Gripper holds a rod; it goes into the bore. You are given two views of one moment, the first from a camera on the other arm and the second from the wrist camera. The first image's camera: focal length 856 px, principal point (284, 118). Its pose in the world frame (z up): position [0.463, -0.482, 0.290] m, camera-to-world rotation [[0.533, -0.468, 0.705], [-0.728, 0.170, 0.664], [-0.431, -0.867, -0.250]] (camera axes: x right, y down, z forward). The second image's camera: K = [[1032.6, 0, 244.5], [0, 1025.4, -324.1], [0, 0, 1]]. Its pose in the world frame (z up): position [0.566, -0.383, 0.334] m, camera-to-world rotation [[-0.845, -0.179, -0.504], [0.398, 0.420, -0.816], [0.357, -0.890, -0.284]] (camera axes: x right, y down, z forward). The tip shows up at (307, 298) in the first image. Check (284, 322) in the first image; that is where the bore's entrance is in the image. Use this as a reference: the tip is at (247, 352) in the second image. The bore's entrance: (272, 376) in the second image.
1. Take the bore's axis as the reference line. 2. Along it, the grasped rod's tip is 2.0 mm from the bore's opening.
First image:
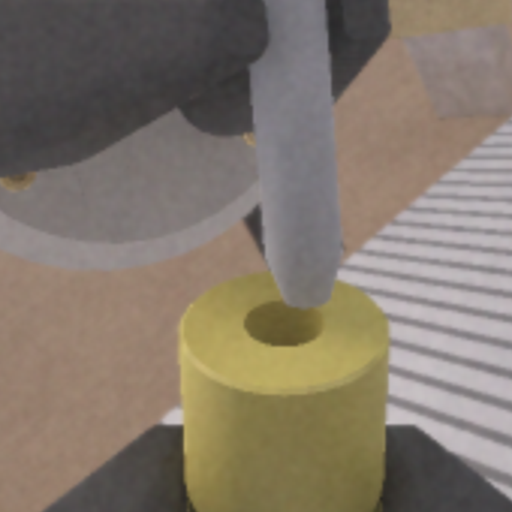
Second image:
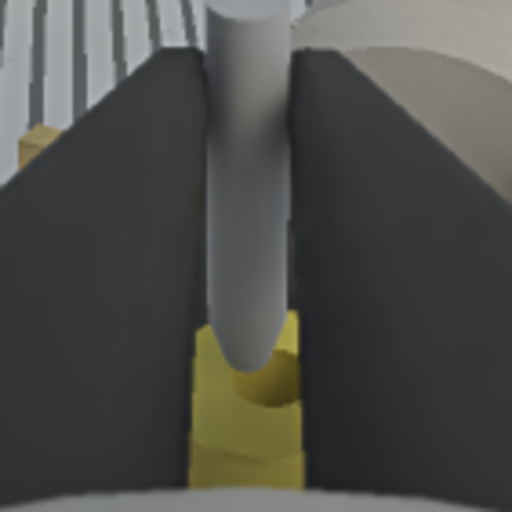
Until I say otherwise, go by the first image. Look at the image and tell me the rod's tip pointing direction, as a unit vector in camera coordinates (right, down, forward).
[0.08, 0.98, 0.19]
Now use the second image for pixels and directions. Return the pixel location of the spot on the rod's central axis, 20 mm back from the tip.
(247, 151)
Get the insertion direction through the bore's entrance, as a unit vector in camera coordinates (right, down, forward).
[0.00, 1.00, 0.03]
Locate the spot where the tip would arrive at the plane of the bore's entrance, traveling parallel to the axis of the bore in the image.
(247, 374)
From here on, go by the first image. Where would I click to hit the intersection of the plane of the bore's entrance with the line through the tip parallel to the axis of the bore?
(307, 317)
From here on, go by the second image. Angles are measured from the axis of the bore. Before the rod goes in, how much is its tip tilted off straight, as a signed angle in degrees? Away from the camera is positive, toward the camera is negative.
+10°
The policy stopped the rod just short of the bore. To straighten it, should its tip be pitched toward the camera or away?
Its tip should be pitched toward the camera.
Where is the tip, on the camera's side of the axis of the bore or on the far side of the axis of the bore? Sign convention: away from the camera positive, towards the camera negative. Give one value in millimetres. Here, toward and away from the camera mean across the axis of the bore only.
0
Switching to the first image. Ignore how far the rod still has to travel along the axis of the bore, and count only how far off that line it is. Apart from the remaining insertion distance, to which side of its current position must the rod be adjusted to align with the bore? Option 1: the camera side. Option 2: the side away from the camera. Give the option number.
1
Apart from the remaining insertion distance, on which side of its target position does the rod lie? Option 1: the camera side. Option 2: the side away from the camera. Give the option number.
2
